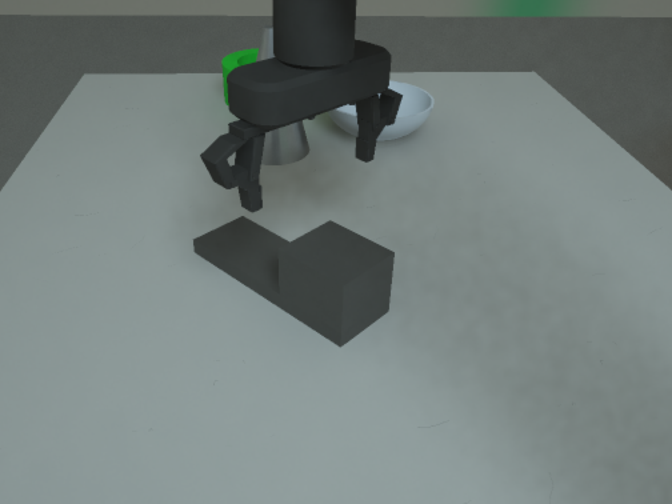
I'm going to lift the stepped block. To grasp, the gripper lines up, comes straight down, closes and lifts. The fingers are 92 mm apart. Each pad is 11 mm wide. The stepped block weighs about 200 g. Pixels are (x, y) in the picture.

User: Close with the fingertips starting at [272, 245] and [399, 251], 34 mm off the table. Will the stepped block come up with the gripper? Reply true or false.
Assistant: false
